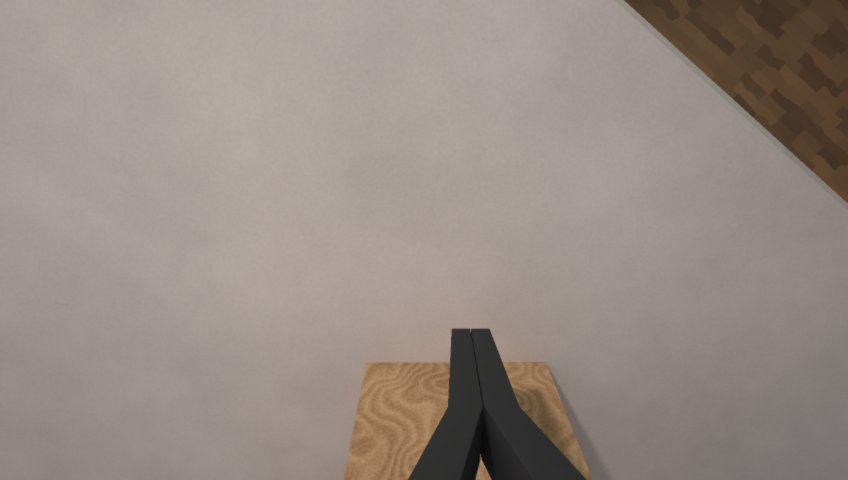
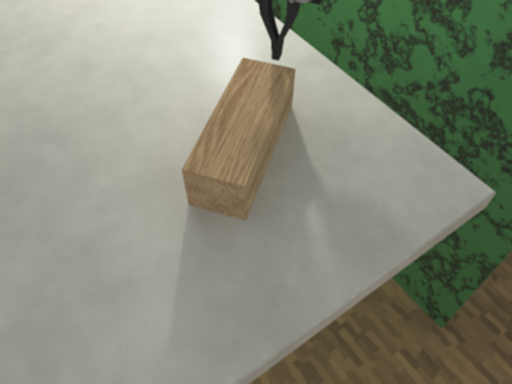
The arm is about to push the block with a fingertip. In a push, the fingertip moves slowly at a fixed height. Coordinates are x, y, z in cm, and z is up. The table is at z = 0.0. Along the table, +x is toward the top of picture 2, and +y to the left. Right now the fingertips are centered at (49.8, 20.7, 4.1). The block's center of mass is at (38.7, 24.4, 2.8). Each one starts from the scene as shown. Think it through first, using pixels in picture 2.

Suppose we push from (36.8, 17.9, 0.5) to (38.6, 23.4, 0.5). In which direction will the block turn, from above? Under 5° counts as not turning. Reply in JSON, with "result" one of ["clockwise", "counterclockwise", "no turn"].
Center of mass: (244, 134)
Path: (305, 162) to (253, 149)
Looking along the push, its line passes 0.2 cm right of the center of mass.
That leaves almost no lever to turn it.
Answer: {"result": "no turn"}

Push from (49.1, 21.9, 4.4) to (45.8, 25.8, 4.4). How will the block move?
Center of mass: (244, 134)
Path: (266, 58) to (231, 76)
Looking along the push, its line passes 6.4 cm right of the center of mass.
Pushing on the right turns it counterclockwise.
Answer: It slides, and turns counterclockwise by about 10° (seen from above).

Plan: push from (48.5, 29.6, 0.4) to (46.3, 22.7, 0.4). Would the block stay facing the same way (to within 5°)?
Center of mass: (244, 134)
Path: (202, 88) to (259, 101)
Looking along the push, its line passes 7.7 cm left of the center of mass.
Pushing on the left turns it clockwise.
Answer: No.

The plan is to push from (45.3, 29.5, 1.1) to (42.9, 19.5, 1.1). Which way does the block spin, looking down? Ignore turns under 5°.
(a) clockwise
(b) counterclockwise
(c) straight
Center of mass: (244, 134)
Path: (200, 102) to (288, 118)
Looking along the push, its line passes 5.2 cm left of the center of mass.
Pushing on the left turns it clockwise.
Answer: a

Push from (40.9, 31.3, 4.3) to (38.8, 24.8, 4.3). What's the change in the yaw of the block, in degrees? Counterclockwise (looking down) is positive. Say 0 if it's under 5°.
Center of mass: (244, 134)
Path: (178, 108) to (239, 123)
Looking along the push, its line passes 0.1 cm right of the center of mass.
That leaves almost no lever to turn it.
Answer: 0

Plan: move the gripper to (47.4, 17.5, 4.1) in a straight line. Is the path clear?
Path of the gripper's tip: (276, 56) to (305, 70)
Height above the table: 4.1 cm to 4.1 cm
Nothing is in the way.
Answer: Yes.
